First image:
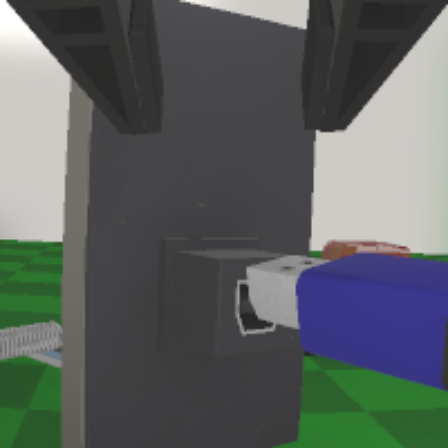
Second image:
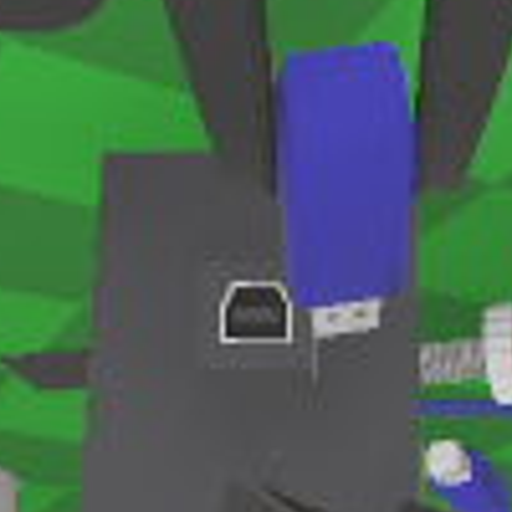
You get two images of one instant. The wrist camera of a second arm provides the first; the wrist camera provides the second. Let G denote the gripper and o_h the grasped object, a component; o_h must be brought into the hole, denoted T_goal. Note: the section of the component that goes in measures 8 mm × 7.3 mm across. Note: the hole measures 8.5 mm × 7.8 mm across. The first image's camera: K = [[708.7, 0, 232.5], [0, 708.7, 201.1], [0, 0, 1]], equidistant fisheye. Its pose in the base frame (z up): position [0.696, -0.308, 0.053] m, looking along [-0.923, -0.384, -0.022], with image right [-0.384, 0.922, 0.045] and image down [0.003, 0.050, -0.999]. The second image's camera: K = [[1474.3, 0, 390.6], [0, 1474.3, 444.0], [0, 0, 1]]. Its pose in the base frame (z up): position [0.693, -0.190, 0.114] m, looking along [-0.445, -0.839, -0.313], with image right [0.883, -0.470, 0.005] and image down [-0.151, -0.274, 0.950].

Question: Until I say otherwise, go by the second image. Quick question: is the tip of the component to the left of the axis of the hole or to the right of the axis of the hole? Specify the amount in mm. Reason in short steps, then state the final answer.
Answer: Tip at (342, 306), hole at (256, 313)
Gap along the axis ≈ 16.2 mm
Pushed straight in, it lands at (341, 354)
Its miss has a component of 82.5 px to the right
Scale that way ≈ 7.31 px/mm
Offset = 82.5 / 7.31 = 11.3 mm
So: Right, 11.3 mm

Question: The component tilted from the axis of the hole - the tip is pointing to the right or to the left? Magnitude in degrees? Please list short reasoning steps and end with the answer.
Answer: Tip at (342, 306)
50 mm back along its center line: (345, 92)
If it were straight, that would be at (342, 92)
The difference has a component of 2.5 px to the right
At about 10.64 px/mm, that's 2.5 / 10.64 = 0.2 mm
Its back end leans asin(0.2 / 50) = 0° that way
So: 0 degrees

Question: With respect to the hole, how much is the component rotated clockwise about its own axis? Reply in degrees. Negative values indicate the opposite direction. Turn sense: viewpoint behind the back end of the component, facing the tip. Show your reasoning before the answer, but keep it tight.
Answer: Across its tip, its midline runs from (310, 311) to (373, 301)
Matched to the hole, that would run from (310, 306) to (373, 307)
So it's rolled about 10° anticlockwise
So: -10

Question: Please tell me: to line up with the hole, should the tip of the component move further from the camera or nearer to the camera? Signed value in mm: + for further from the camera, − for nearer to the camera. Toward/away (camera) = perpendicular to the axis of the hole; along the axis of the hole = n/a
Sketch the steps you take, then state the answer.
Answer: The second image: tip at (342, 306), hole at (256, 313)
The first image: tip at (270, 287), hole at (259, 306)
Let g be the gap along the axis, d the offset away from the second image's camera, and s the offset to the right in the second image
s ≈ 11.3 mm
In the second image it looks -0.6 mm out along the axis: 0.4 g + 0.91 d - 0.06 s = -0.6
In the first image it looks 0.9 mm out along the axis: 0.66 g + 0.25 d - 0.71 s = 0.9
Solving: g = 16.2 mm, d = -7.0 mm
So: +7.0
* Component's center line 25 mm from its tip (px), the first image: (418, 317)
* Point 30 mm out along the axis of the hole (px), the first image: (403, 340)
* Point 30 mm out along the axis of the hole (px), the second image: (242, 212)
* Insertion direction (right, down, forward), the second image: [-0.03, 0.31, 0.95]
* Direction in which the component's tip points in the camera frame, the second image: [-0.04, 0.31, 0.95]
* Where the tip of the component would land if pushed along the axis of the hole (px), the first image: (201, 272)
